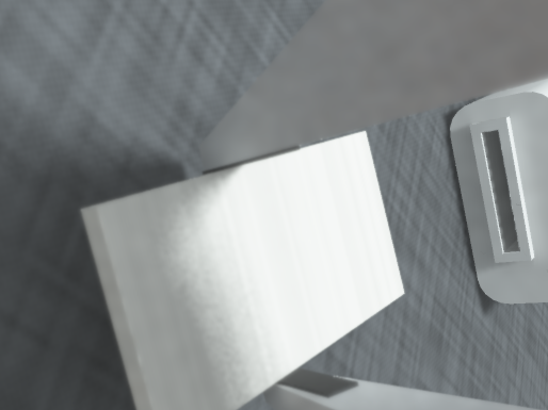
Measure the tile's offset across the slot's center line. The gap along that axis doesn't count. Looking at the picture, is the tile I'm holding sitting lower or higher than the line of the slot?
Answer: higher

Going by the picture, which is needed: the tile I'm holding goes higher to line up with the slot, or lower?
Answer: lower

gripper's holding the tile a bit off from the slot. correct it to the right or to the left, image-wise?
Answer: to the right

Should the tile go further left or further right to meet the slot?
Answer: right

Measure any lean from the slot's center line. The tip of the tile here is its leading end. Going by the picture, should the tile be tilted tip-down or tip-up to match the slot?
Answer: tip-up

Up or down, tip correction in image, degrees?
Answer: Up 3°

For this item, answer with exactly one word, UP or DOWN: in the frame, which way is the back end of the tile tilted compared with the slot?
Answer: UP

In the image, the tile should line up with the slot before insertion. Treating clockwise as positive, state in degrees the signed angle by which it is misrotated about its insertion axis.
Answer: -3°

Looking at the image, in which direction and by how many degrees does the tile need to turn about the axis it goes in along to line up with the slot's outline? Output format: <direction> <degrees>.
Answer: clockwise 3
